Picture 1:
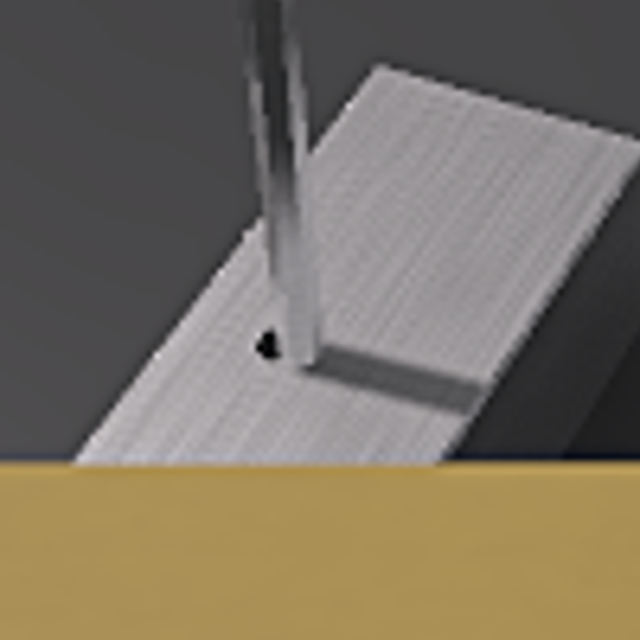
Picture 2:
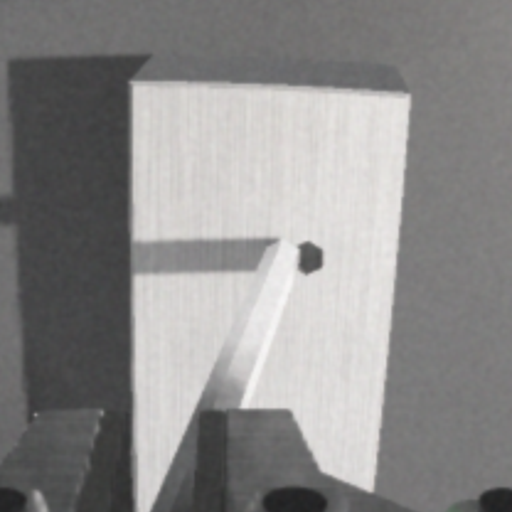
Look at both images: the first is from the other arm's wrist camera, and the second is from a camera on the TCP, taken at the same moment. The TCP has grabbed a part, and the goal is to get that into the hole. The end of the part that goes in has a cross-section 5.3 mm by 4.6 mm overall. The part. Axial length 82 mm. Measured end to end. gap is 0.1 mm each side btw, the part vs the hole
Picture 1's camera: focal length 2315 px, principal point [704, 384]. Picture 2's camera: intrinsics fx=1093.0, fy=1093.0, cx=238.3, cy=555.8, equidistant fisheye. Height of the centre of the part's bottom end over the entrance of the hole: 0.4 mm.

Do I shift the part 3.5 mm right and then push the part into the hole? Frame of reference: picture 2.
Not yet. Swing the part's tail end 6 degrees right, pivoting on its tip. Then make that move, and slide it straight in.
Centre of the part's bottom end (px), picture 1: [302, 352]
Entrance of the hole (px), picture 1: [278, 344]
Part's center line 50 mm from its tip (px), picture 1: [270, 32]
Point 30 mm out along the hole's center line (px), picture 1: [226, 161]
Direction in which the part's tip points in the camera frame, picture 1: [-0.07, 0.62, 0.78]
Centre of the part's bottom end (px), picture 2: [283, 255]
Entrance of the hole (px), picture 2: [307, 258]
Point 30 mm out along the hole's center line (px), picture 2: [306, 336]
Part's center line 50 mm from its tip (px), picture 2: [218, 415]
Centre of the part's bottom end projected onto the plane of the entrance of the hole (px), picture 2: [283, 254]
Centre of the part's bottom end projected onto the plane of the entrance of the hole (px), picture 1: [302, 355]
